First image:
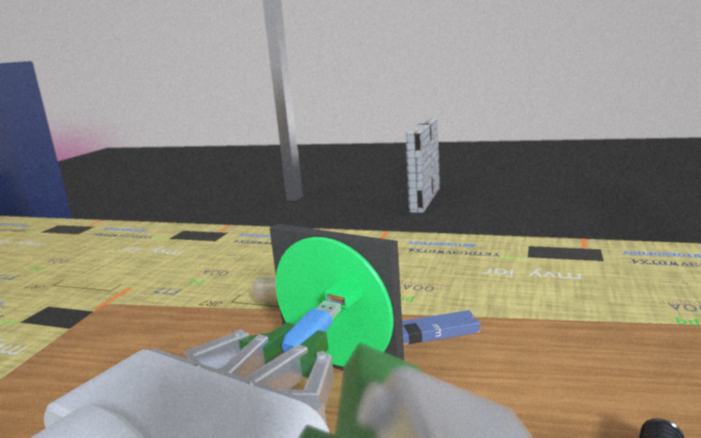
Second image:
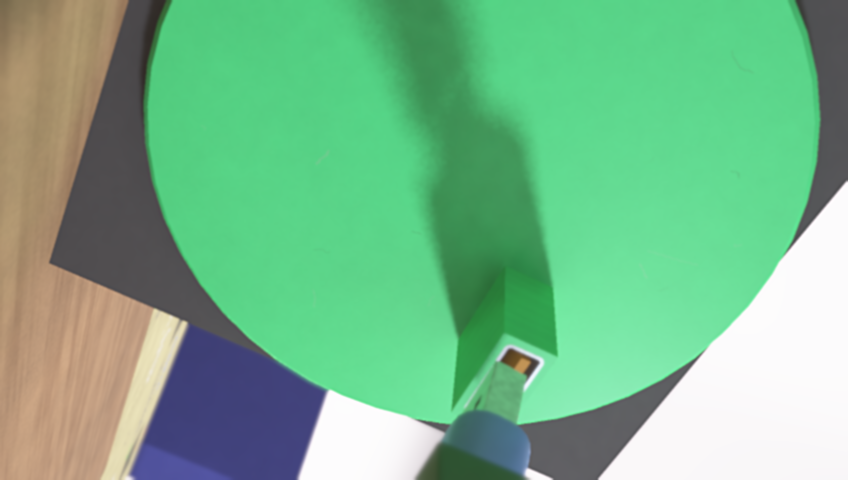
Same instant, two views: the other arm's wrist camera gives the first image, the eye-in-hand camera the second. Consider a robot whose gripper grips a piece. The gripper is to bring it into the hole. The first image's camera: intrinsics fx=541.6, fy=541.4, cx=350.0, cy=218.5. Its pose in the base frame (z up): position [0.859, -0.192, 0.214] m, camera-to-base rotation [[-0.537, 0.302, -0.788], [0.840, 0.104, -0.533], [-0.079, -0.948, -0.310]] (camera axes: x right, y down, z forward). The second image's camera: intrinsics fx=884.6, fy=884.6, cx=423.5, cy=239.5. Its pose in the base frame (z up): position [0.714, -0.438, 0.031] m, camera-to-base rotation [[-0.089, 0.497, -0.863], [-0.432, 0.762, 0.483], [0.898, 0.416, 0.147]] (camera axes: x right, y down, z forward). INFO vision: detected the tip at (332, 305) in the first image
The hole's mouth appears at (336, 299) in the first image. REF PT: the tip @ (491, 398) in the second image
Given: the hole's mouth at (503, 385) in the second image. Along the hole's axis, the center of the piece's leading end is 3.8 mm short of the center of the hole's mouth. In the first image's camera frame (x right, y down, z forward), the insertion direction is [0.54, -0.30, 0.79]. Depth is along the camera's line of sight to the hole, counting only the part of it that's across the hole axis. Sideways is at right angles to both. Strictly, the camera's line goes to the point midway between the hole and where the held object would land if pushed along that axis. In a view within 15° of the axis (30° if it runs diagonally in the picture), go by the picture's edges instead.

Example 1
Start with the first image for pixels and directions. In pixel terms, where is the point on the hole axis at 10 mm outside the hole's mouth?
(326, 306)
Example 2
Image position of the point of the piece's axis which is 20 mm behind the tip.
(314, 324)
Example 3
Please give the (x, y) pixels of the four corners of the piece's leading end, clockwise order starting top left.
(323, 300), (340, 303), (341, 309), (325, 306)
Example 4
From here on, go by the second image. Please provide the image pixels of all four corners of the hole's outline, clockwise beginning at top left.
(509, 346), (541, 361), (497, 423), (466, 409)
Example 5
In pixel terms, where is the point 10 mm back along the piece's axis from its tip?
(478, 448)
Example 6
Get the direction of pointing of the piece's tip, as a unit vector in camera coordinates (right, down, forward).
[0.22, -0.45, 0.87]
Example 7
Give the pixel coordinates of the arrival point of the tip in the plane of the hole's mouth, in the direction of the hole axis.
(491, 380)
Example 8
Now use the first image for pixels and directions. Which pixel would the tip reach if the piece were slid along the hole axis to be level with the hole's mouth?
(336, 302)
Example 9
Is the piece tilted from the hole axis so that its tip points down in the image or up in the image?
Up
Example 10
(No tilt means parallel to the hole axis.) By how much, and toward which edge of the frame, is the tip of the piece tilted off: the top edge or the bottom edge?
7° toward the top edge
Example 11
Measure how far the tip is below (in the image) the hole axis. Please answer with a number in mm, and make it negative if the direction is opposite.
+1.3
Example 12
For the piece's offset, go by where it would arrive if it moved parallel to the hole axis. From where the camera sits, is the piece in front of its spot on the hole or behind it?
behind
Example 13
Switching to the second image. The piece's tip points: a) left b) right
b
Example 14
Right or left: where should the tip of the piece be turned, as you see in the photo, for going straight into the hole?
left
